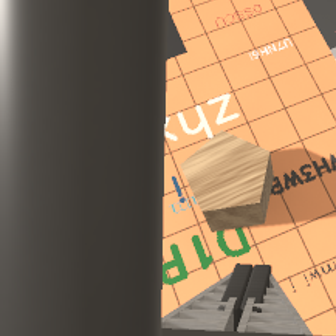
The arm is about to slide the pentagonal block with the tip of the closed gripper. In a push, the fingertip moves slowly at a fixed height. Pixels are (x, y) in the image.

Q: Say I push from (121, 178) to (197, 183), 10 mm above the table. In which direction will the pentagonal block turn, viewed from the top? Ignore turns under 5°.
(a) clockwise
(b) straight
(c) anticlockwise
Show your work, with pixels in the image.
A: In the image, it goes mostly right.
The center of mass is at (230, 183).
The push's line passes through the center of mass.
Pushing right, through the center of mass, slides it with almost no turn.
Answer: b
